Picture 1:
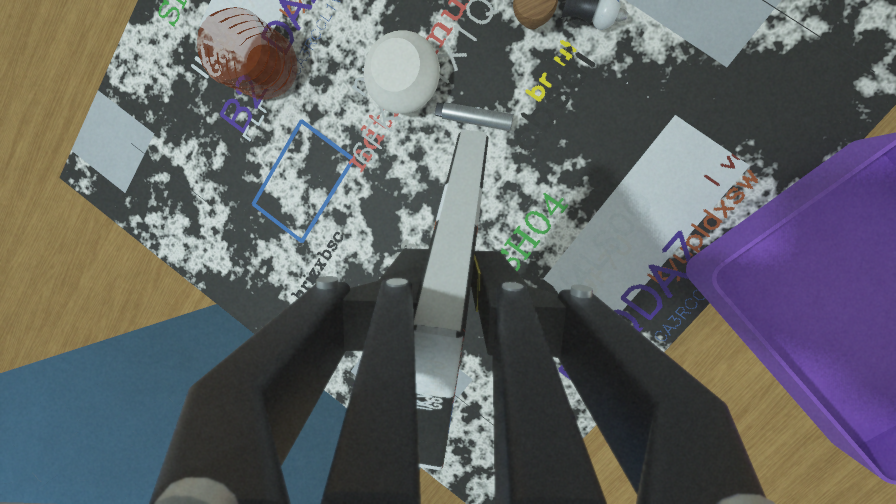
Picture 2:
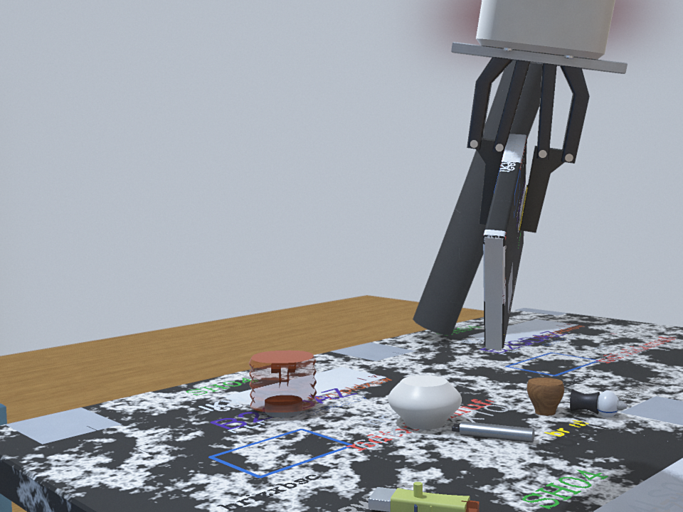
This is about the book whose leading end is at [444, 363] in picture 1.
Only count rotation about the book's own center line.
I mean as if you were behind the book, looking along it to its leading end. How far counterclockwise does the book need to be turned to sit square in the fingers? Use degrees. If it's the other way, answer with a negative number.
7
